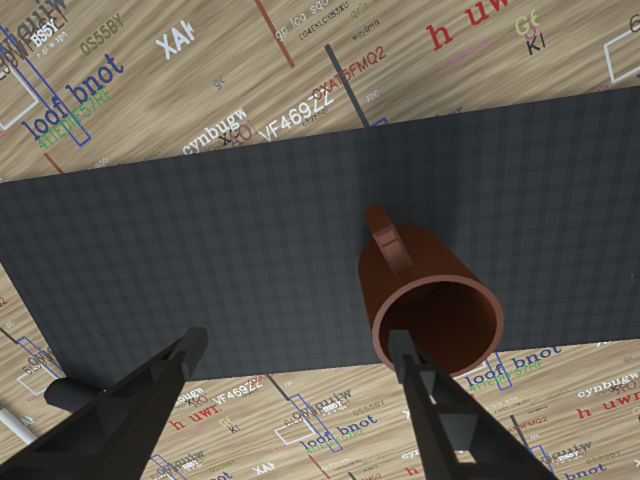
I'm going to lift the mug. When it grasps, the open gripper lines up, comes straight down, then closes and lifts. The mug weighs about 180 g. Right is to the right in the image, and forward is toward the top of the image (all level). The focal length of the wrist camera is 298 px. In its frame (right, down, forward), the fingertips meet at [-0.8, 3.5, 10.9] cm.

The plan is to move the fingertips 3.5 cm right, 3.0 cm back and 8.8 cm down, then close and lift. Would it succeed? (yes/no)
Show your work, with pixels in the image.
Open fingertips: [313, 287] and [412, 288]
Their height above the table: 4.0 cm
Way in: clear.
The fingers overlap it by 4.1 cm from their tips.
Width at the pads: 0.4 cm
Once gripped, the pads press on it head-on.
Weight: about 180 g
Center of mass: [410, 282], 3.0 cm horizontally from the middle of where it's gripped
The pads can hold that.
Answer: yes

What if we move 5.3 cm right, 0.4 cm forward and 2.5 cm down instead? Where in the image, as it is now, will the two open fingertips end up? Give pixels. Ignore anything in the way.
[349, 292] and [502, 294]

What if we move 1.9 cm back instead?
[214, 375] and [384, 378]

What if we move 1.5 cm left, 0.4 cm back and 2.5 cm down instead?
[197, 305] and [344, 307]

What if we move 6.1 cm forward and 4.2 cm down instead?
[225, 153] and [381, 154]
